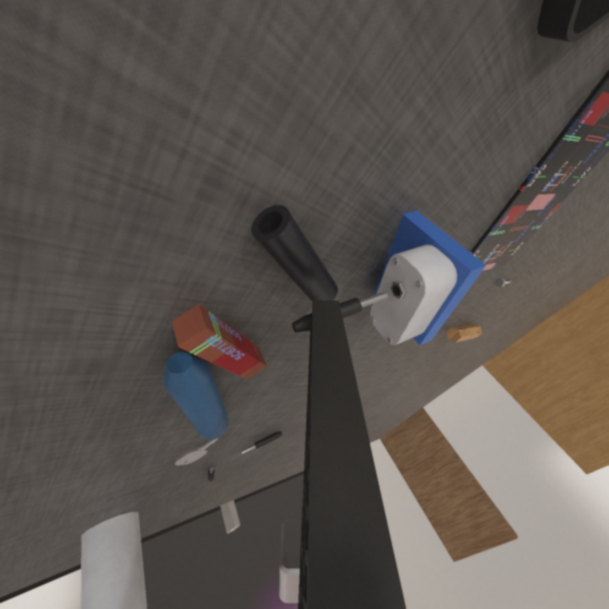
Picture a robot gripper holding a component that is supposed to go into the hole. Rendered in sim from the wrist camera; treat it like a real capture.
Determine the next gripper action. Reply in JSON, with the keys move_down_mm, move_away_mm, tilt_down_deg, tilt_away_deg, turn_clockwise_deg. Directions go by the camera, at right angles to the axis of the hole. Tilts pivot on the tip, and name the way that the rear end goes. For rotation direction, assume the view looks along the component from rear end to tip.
{"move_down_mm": -0.2, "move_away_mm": 0.1, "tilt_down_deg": 0, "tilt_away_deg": 0, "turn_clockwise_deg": 0}

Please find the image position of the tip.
(386, 294)

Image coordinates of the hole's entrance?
(396, 290)

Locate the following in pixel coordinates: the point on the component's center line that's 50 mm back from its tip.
(301, 325)

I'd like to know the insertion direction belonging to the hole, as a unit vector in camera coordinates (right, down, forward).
[0.90, -0.31, 0.31]

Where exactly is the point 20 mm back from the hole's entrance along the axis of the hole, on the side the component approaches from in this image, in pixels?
(365, 301)

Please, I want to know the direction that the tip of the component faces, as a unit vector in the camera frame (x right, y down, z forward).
[0.90, -0.30, 0.31]

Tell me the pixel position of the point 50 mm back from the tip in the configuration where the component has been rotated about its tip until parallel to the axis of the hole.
(301, 325)

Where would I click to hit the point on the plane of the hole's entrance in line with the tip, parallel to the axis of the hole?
(396, 290)

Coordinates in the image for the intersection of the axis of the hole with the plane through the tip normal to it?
(385, 294)
